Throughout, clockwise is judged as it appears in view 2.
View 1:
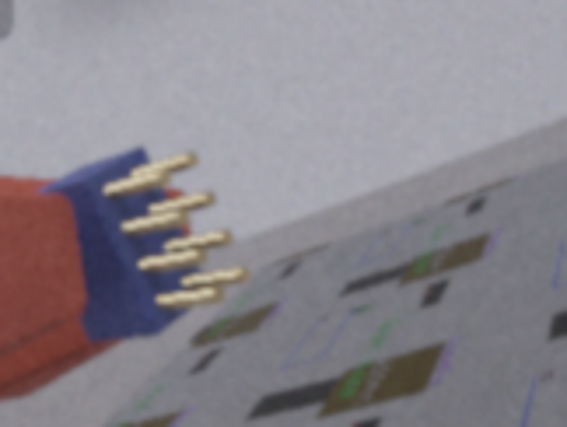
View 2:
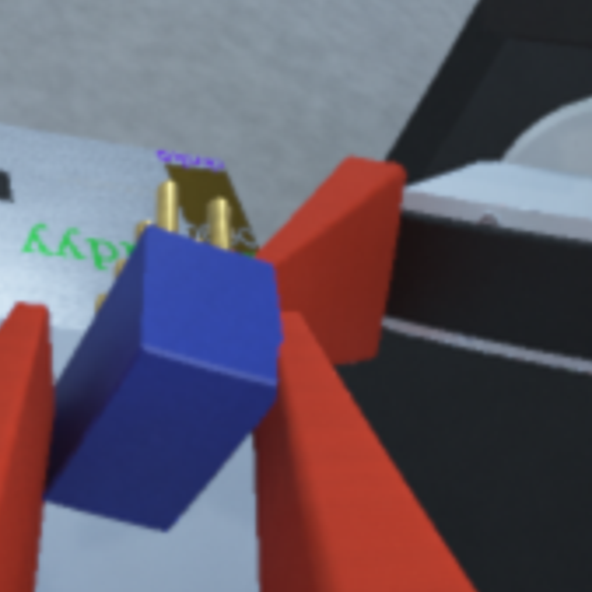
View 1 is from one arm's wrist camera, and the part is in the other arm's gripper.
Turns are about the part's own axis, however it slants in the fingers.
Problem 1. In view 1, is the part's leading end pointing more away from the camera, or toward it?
toward

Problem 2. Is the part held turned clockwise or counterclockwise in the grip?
clockwise
